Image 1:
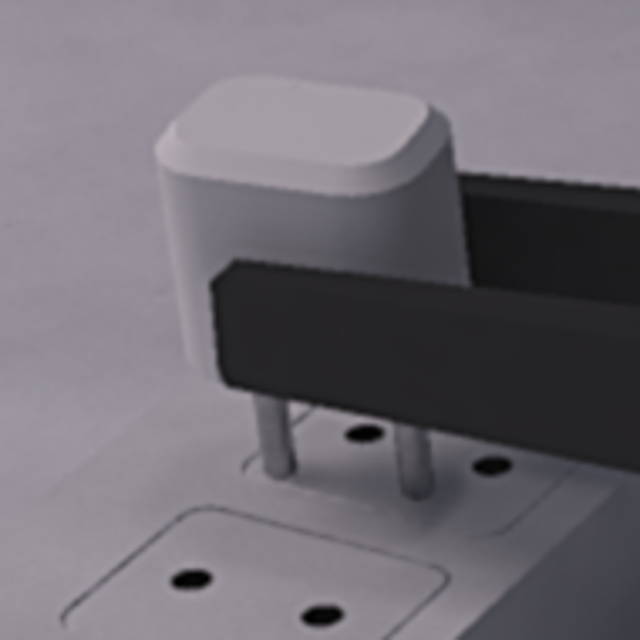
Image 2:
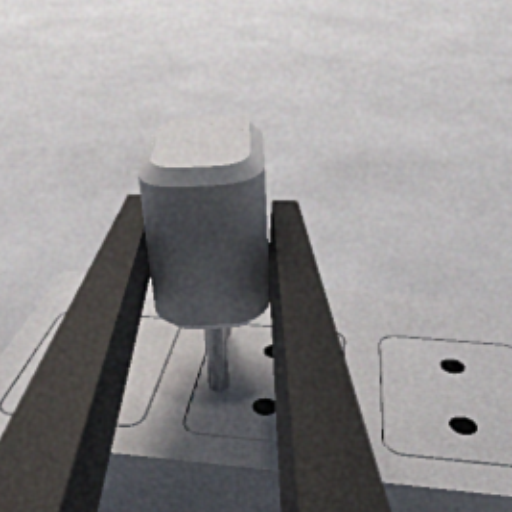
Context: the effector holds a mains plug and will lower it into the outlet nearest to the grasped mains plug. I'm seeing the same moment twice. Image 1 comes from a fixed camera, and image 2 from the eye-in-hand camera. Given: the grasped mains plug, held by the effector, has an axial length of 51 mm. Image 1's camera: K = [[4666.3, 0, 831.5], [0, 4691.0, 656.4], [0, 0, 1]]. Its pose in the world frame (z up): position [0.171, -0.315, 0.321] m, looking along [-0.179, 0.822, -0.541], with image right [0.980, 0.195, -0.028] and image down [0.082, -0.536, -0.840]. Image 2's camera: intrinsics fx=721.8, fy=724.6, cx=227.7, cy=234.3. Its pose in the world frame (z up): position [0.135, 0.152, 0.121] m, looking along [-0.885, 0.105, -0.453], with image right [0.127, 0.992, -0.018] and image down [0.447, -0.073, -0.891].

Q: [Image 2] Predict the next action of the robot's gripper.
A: Tilt the mains plug's rear end 3° right, pivoting on its tip. Twist it 8° clockwise, as seen from its rear end. Shift the mains plug 10.8 mm right and 6.0 mm closer to the camera. Then slide it straight in.

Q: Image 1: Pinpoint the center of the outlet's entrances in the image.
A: [428, 449]

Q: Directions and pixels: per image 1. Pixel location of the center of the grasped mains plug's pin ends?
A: [349, 482]

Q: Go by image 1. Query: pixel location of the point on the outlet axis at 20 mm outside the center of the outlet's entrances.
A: [416, 310]

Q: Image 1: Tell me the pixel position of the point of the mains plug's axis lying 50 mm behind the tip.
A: [302, 128]

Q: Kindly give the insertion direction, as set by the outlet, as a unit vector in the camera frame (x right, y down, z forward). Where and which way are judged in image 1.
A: [0.03, 0.84, 0.54]

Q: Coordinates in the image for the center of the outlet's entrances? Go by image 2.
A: [270, 377]

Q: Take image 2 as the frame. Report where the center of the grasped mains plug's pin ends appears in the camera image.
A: [220, 359]

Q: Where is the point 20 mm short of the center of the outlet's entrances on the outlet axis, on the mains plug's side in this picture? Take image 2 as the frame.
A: [271, 297]

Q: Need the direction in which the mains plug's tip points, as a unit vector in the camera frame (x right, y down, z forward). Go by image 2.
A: [0.06, 0.90, 0.44]

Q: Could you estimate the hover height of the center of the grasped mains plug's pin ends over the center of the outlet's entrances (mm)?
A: 0.3 mm

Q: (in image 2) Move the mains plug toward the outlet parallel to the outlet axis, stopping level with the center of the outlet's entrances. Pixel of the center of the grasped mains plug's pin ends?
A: [220, 360]

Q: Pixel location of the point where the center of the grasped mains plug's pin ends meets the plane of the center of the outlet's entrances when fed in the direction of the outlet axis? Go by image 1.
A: [350, 484]
